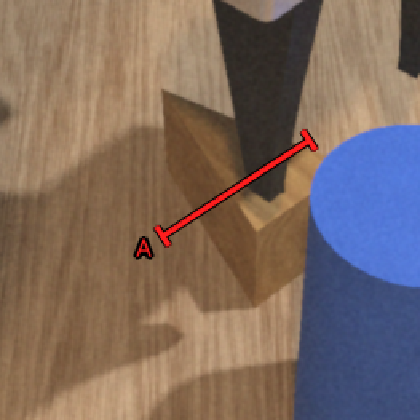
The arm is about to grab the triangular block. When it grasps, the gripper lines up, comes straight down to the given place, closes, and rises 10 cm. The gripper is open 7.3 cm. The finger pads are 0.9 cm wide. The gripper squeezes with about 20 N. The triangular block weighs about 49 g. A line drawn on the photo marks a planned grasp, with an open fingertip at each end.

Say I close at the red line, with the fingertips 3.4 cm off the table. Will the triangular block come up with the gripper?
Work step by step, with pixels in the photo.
Open fingertips: (162, 236) and (309, 140)
Way in: clear.
The fingers overlap it by 1.0 cm from their tips.
Width at the pads: 3.3 cm
Once gripped, the pads press on it about 15° from head-on.
Weight: about 49 g
Center of mass: (253, 200), 0.1 cm horizontally from the middle of where it's gripped
The pads can hold that.
Answer: Yes.
